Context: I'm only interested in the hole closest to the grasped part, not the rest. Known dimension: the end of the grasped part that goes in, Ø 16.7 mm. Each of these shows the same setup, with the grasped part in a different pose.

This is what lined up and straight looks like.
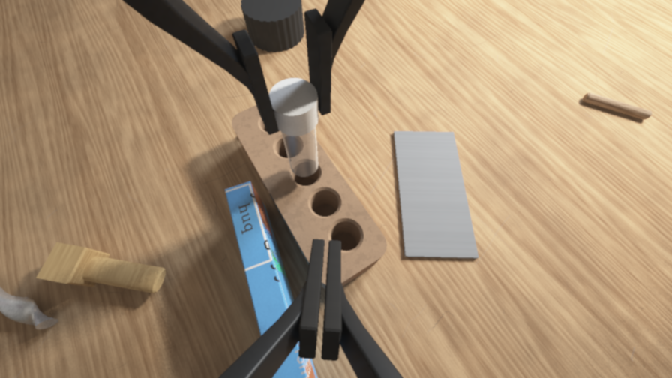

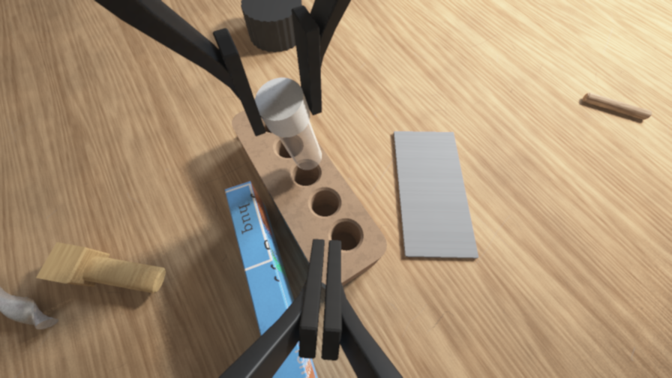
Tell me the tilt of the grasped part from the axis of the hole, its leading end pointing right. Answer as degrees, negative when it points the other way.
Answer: 9
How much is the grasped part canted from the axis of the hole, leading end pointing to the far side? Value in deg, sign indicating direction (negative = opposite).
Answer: 5
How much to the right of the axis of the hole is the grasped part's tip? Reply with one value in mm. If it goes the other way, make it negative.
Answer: 3.0
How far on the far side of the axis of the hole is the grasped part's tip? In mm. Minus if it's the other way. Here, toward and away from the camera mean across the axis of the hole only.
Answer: 3.4
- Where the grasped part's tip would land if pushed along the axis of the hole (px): (309, 167)

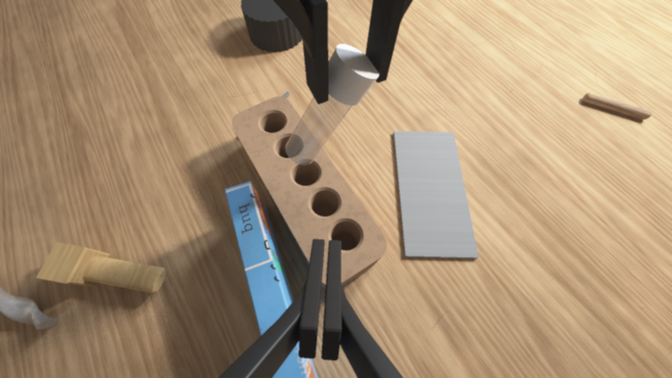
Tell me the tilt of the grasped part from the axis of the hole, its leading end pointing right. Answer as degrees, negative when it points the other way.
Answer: -30
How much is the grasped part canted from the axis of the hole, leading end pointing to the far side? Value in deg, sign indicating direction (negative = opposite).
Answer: -8
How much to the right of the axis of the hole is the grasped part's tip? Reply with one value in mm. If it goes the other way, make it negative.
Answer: -1.9
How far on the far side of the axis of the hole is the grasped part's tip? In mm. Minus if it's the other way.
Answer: -2.0
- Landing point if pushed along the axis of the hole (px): (303, 176)
